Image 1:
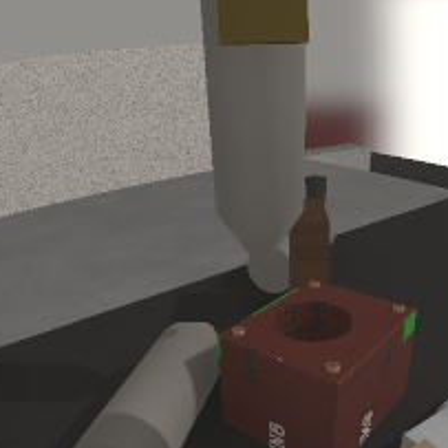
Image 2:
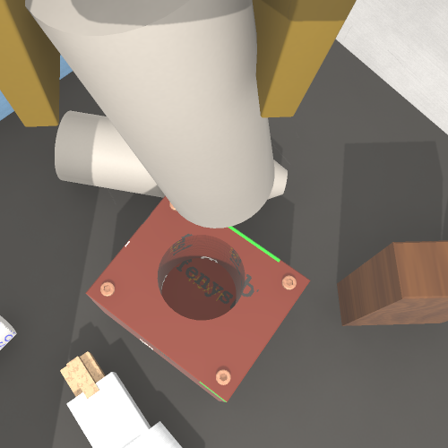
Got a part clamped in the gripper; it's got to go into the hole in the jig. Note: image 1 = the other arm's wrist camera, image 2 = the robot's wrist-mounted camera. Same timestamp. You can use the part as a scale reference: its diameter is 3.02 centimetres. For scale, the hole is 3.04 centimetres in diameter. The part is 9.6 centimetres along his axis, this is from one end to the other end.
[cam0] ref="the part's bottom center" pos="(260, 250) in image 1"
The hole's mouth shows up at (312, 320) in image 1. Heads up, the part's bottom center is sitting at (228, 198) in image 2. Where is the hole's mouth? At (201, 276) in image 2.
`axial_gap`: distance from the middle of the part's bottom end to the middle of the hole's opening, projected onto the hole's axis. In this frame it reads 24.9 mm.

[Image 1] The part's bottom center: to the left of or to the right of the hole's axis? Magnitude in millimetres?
Left, 18.6 mm
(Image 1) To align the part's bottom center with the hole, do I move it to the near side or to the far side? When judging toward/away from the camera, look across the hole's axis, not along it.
Near side
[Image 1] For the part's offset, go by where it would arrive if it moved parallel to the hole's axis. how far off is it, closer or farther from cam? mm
farther, 7.7 mm
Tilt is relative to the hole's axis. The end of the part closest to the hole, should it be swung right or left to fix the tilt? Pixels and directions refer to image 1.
It should be swung right.
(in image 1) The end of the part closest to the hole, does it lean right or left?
It leans left.
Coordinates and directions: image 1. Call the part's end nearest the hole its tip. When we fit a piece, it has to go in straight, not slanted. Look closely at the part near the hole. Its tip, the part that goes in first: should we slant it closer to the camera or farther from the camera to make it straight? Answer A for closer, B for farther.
A
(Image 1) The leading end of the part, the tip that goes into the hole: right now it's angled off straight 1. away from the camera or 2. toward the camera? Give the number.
1
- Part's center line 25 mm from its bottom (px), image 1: (259, 188)
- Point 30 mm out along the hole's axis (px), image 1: (313, 243)
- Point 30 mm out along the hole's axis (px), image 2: (204, 252)
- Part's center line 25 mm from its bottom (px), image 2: (214, 165)
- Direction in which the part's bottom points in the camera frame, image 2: [0.23, 0.27, 0.94]
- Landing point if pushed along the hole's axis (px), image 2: (222, 225)
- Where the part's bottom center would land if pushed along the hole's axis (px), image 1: (262, 311)
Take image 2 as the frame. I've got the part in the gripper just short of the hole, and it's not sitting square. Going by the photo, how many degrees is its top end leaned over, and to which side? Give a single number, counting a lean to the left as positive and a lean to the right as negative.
13°
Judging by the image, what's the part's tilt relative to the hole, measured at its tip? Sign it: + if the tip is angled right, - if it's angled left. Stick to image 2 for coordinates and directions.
13°
